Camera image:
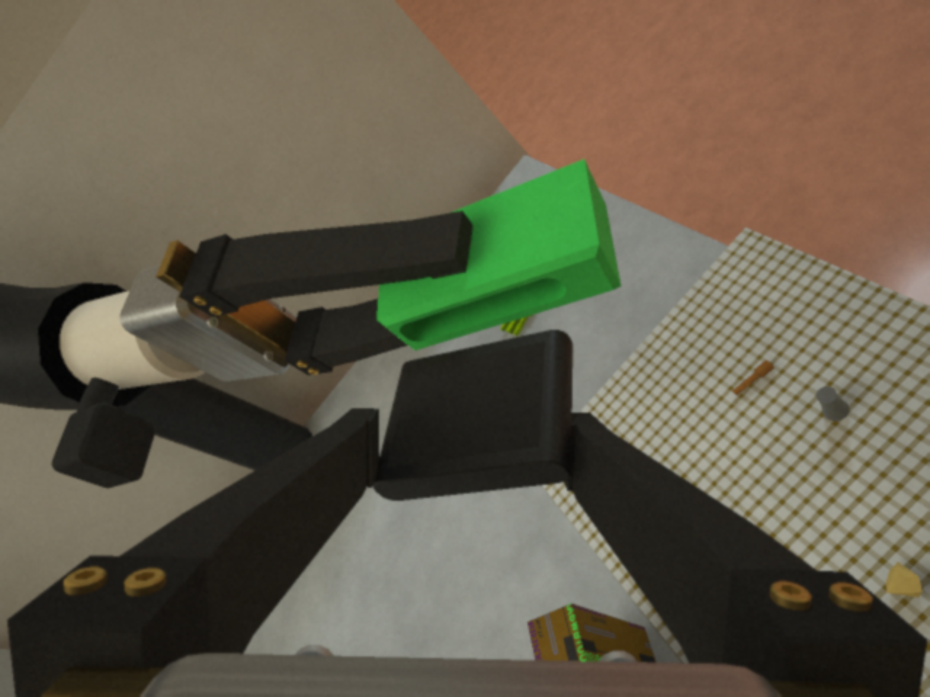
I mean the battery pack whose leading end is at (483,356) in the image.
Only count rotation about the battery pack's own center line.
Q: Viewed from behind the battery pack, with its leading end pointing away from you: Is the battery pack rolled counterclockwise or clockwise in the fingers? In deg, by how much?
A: counterclockwise, 26 degrees
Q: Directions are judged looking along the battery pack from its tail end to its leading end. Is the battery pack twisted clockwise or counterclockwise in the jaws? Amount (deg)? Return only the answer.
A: counterclockwise, 26 degrees
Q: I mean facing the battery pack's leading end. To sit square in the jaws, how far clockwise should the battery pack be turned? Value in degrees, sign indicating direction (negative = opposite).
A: -26
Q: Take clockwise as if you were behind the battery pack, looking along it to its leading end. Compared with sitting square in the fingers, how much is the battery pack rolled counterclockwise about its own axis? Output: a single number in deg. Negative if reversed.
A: 26
